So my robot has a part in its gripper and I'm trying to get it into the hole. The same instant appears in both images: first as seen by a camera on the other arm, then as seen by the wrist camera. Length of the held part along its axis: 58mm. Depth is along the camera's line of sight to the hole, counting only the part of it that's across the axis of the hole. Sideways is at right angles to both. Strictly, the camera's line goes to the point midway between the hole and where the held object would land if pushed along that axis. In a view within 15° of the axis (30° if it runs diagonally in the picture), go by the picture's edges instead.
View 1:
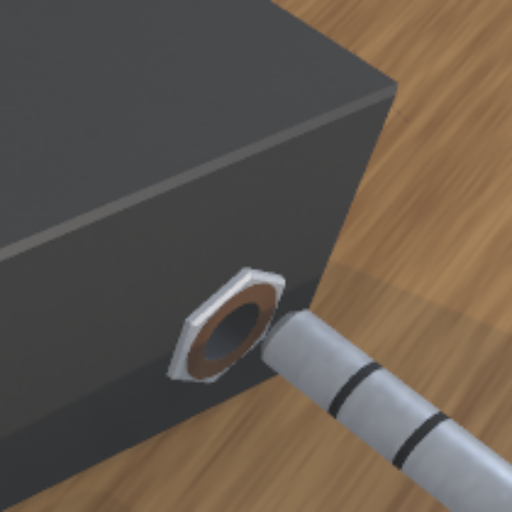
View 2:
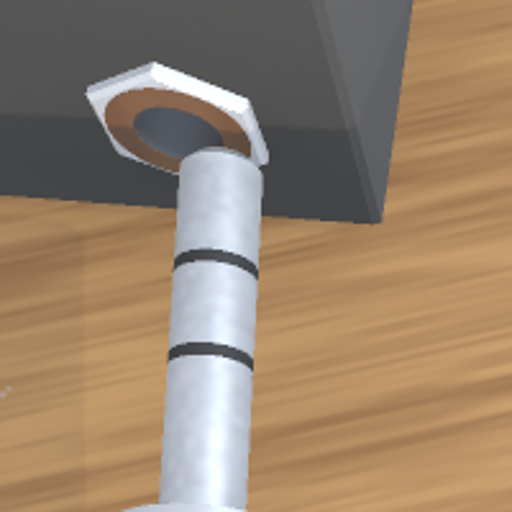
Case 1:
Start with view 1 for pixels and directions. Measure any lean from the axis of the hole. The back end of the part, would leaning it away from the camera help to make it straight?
No
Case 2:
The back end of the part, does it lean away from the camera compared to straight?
Yes
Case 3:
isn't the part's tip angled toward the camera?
yes
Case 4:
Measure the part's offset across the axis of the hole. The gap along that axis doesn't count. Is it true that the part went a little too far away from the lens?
Yes
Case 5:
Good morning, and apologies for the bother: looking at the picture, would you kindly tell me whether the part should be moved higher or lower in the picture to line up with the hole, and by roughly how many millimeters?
Lower, by 2.9 mm
